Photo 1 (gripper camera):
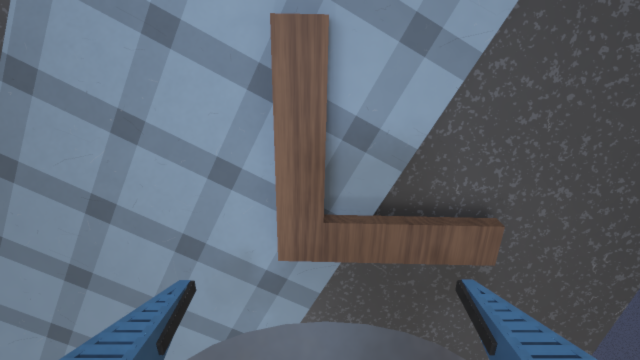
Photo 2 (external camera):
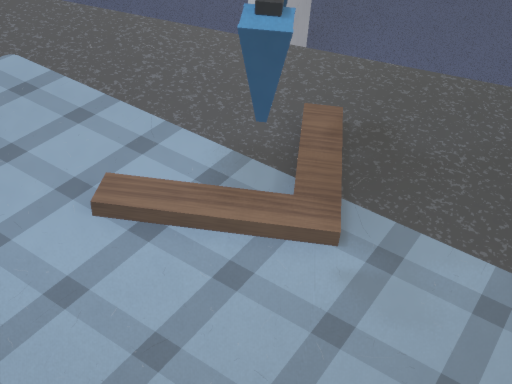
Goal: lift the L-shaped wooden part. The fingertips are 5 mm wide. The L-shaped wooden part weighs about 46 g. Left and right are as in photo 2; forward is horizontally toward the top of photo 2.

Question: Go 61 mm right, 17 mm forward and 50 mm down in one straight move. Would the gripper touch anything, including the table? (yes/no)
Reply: no
